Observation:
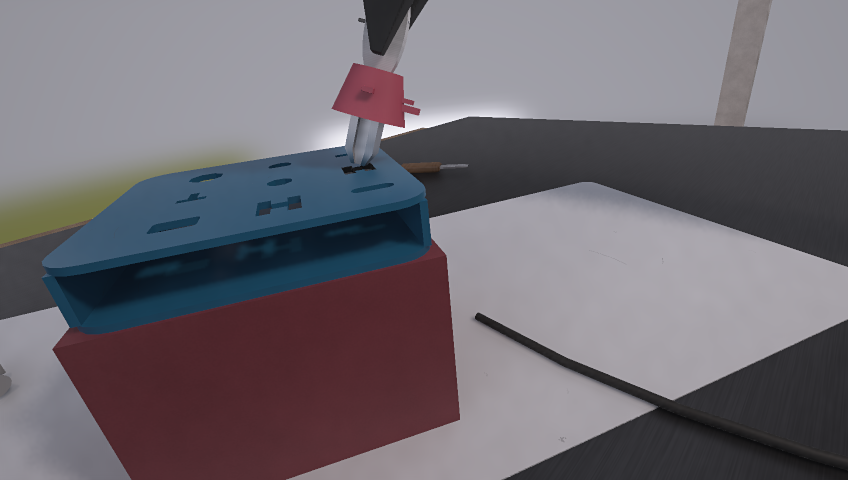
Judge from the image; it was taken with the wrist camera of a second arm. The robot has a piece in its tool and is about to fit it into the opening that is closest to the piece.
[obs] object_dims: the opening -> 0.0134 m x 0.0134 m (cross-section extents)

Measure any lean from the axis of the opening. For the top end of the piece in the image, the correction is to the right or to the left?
left
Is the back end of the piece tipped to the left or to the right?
right
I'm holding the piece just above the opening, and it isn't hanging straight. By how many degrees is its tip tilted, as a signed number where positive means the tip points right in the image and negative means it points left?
-21°
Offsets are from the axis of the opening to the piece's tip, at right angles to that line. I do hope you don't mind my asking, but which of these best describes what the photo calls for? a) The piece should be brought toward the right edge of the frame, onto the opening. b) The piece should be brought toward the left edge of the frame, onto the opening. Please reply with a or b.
b
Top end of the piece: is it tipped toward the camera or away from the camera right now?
away
